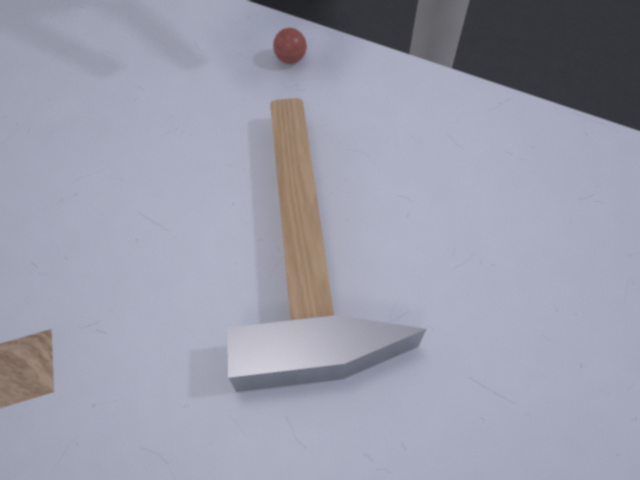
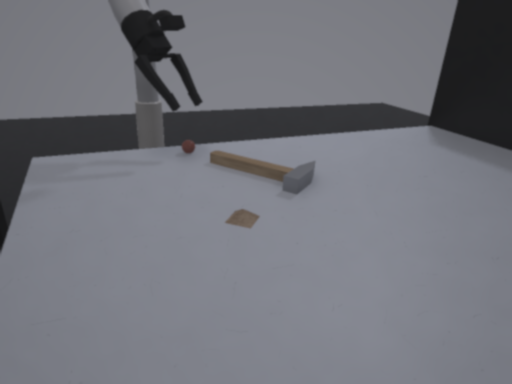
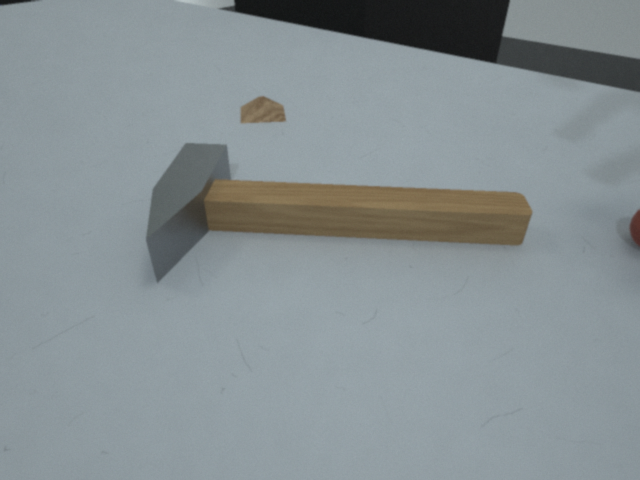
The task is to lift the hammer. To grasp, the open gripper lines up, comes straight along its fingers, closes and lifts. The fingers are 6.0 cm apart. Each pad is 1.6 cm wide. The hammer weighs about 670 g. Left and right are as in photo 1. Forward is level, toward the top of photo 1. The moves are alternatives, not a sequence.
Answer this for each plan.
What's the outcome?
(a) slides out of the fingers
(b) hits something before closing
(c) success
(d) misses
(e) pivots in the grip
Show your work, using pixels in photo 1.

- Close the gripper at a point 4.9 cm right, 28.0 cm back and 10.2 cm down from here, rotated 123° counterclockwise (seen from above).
Open fingertips: (301, 341) and (368, 419)
Their height above the table: 0.9 cm
Way in: a finger hits the hammer at (251, 343).
Answer: b

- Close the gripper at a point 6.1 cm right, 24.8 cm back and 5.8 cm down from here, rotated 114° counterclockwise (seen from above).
Open fingertips: (327, 255) and (387, 340)
Their height above the table: 5.3 cm
Way in: clear.
Between the pads: nothing. They close 2.4 cm short of it.
Answer: d
